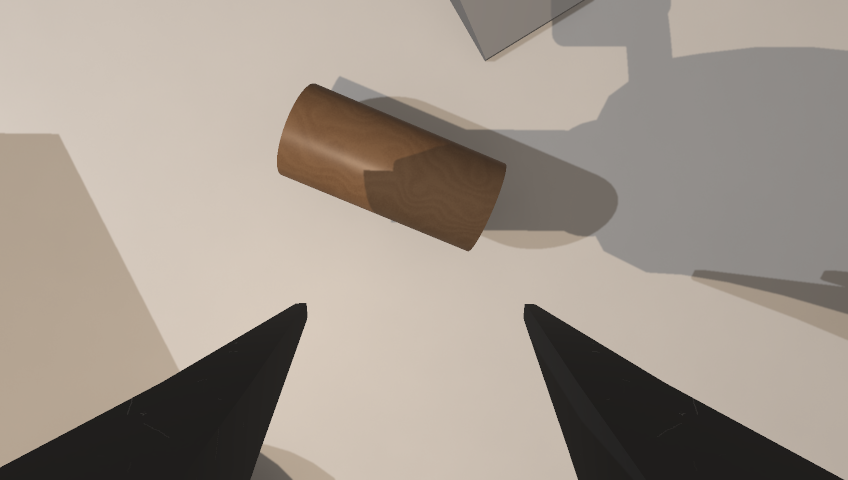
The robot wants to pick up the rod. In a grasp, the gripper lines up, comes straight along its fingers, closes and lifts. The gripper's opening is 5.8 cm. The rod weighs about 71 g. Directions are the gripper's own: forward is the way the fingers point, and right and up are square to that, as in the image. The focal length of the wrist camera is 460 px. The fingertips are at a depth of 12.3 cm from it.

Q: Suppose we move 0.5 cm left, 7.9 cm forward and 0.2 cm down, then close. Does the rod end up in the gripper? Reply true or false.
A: false

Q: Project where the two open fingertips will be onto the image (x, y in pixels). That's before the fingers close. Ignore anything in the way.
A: [336, 225] and [471, 226]

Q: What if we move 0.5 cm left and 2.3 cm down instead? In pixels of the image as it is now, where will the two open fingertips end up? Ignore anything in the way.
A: [293, 382] and [498, 382]

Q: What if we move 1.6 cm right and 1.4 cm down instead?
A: [367, 354] and [576, 354]

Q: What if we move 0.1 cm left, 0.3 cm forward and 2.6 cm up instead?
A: [297, 214] and [525, 215]

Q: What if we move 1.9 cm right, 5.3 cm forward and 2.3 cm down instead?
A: [389, 298] and [537, 299]

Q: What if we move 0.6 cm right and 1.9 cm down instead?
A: [335, 370] and [541, 370]

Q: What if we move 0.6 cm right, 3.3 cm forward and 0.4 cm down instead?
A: [348, 274] and [520, 275]

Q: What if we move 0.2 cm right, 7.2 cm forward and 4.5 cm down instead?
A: [356, 321] and [485, 322]

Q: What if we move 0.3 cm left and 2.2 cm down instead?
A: [303, 380] and [508, 380]
